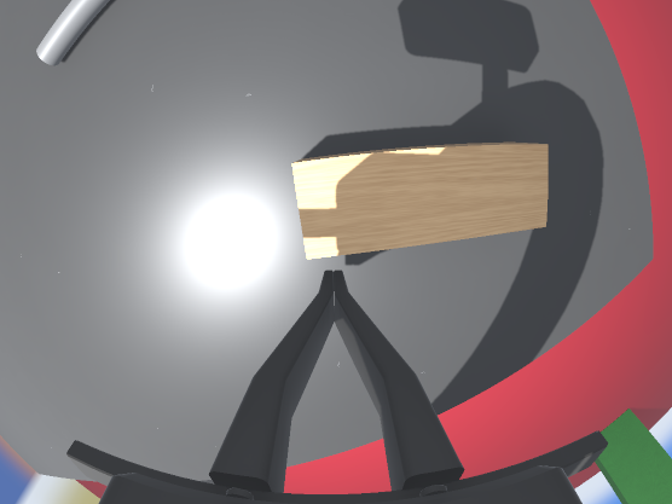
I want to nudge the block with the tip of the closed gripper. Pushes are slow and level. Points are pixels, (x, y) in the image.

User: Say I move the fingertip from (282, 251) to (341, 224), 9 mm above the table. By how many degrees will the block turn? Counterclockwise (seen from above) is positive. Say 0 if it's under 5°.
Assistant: 0
